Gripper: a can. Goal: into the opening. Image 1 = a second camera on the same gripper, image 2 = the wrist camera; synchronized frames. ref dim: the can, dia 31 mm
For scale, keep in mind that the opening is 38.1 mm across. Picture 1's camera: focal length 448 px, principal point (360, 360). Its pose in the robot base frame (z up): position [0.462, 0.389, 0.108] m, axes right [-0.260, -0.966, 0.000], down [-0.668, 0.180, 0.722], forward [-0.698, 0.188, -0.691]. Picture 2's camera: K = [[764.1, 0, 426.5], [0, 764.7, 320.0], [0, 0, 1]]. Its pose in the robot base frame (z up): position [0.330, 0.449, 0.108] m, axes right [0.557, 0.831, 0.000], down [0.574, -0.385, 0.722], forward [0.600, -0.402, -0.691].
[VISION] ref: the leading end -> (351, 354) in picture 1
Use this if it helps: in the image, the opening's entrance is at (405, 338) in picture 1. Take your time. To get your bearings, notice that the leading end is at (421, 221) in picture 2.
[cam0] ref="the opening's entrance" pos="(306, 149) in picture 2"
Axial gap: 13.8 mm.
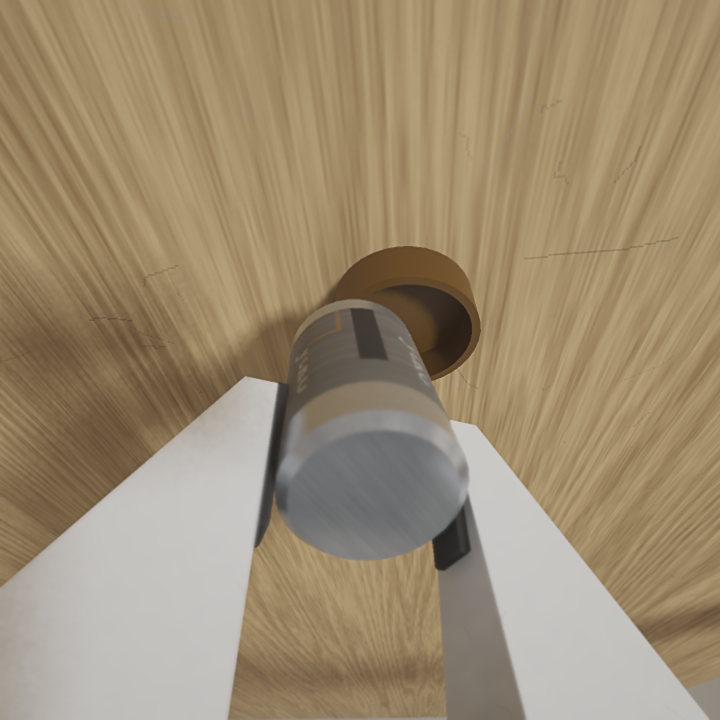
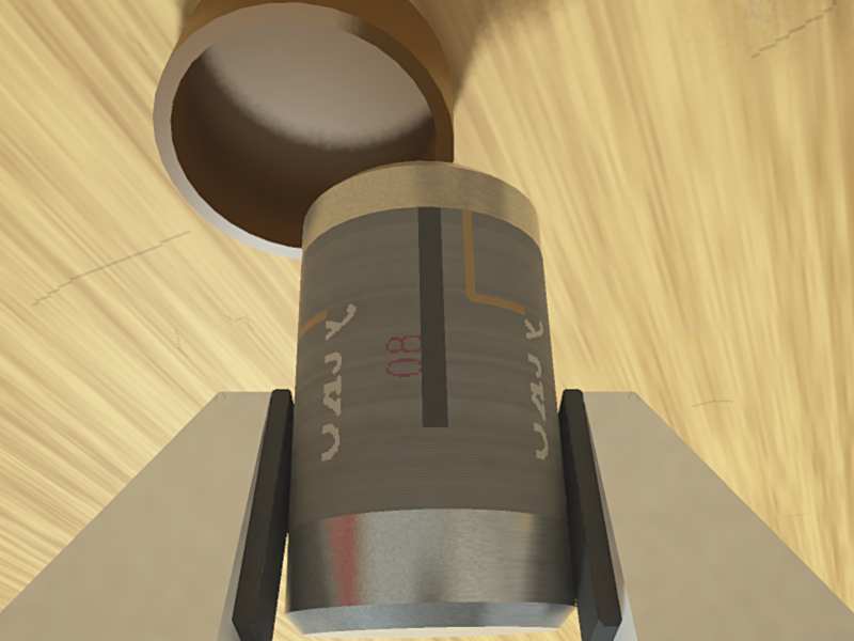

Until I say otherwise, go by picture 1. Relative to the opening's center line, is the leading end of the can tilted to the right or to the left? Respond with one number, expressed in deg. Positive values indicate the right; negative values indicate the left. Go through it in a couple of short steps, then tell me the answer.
Leading end at (351, 354)
50 mm back along its center line: (374, 496)
If it were straight, that would be at (348, 554)
The difference has a component of 31.8 px to the right
At about 5.96 px/mm, that's 31.8 / 5.96 = 5.3 mm
Its rear end leans asin(5.3 / 50) = 6° that way, so its leading end points to the left
Answer: -6
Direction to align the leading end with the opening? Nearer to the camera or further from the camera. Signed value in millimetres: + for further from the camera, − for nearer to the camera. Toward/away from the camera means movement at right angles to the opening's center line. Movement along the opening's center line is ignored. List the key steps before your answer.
Picture 1: leading end at (351, 354), opening at (405, 338)
Picture 2: leading end at (421, 221), opening at (306, 149)
Let g be the gap along the axis, d the offset away from picture 1's camera, and s the offset to the right in picture 1
s ≈ -14.6 mm
In picture 1 it looks 2.7 mm out along the axis: 0.69 g + 0.72 d + 0.06 s = 2.7
In picture 2 it looks 5.8 mm out along the axis: 0.57 g - 0.65 d + 0.51 s = 5.8
Solving: g = 13.8 mm, d = -8.3 mm
Answer: 8.3
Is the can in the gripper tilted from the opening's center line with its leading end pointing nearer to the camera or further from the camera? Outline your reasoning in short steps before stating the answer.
If it were straight, the can would be seen about 46° from end-on
It's seen about 27° from end-on
Its rear end leans 46 - 27 = 19° nearer to the camera, so its leading end points further from the camera
Answer: further
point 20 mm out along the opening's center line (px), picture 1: (410, 391)
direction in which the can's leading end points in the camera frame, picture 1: [-0.09, -0.46, 0.89]
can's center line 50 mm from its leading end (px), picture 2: (430, 623)
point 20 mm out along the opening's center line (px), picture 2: (288, 240)
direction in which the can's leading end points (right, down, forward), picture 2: [-0.02, -0.91, 0.41]
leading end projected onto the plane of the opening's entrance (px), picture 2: (421, 161)
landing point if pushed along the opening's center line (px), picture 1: (352, 318)
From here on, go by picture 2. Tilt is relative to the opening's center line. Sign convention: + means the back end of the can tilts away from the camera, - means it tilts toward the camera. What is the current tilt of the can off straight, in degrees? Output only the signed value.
+19
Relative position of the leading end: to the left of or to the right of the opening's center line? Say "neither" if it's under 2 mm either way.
right
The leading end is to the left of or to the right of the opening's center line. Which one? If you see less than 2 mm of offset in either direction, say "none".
right
